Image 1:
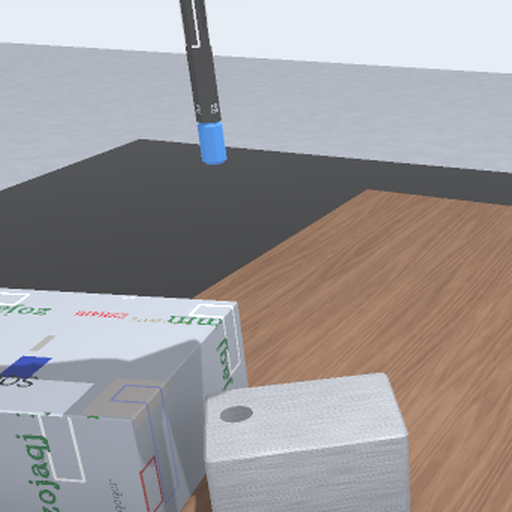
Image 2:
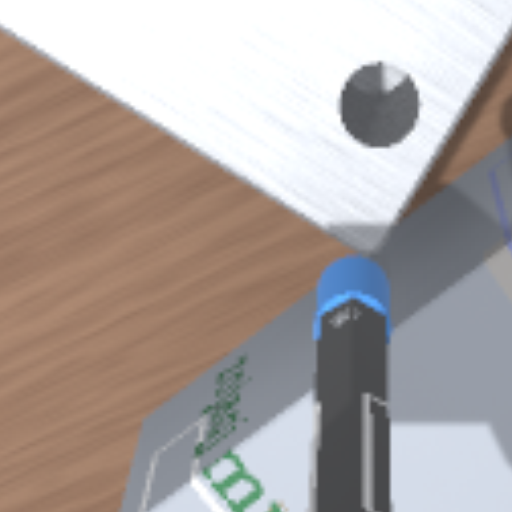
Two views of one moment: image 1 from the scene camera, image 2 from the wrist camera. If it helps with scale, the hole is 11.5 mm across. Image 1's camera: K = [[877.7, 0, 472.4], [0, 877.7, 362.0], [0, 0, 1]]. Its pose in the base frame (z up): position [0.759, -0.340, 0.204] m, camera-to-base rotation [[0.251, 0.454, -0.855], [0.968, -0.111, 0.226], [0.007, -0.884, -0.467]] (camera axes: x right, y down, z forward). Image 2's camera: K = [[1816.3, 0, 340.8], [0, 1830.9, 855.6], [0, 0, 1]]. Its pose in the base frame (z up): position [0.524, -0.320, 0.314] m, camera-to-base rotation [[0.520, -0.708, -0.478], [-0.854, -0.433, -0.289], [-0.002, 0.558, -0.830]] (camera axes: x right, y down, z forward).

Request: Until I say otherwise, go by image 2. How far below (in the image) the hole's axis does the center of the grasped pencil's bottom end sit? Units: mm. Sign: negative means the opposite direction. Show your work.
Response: Leading end at (353,289), hole at (379,105)
Gap along the axis ≈ 90.0 mm
Pushed straight in, it lands at (351,97)
Its miss has a component of 8.7 px toward the top of the picture
Scale that way ≈ 7.51 px/mm
Offset = 8.7 / 7.51 = 1.2 mm
Final answer: -1.2
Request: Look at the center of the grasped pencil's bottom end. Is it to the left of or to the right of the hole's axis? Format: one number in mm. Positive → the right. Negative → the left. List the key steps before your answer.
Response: Leading end at (353,289), hole at (379,105)
Gap along the axis ≈ 90.0 mm
Pushed straight in, it lands at (351,97)
Its miss has a component of 27.9 px to the left
Scale that way ≈ 7.03 px/mm
Offset = 27.9 / 7.03 = 4.0 mm
Final answer: -4.0
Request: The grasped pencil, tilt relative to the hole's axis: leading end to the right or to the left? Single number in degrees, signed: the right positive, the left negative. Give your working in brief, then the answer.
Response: Leading end at (353,289)
30 mm back along its center line: (351,406)
If it were straight, that would be at (354,394)
The difference has a component of 3.1 px to the left
At about 11.43 px/mm, that's 3.1 / 11.43 = 0.3 mm
Its rear end leans asin(0.3 / 30) = 1° that way, so its leading end points to the right
Final answer: 1
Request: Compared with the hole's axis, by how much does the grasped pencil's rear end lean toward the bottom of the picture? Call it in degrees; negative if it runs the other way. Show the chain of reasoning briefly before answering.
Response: Leading end at (353,289)
30 mm back along its center line: (351,406)
If it were straight, that would be at (354,394)
The difference has a component of 12.5 px toward the bottom of the picture
At about 11.16 px/mm, that's 12.5 / 11.16 = 1.1 mm
Its rear end leans asin(1.1 / 30) = 2° that way, so its leading end points toward the top of the picture
Final answer: 2
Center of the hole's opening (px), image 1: (236,414)
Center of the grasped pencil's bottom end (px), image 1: (215,162)
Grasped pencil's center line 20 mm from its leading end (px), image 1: (205,96)
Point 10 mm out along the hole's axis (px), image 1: (232,389)
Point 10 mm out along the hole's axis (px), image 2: (380,121)
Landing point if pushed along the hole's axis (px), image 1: (247,411)
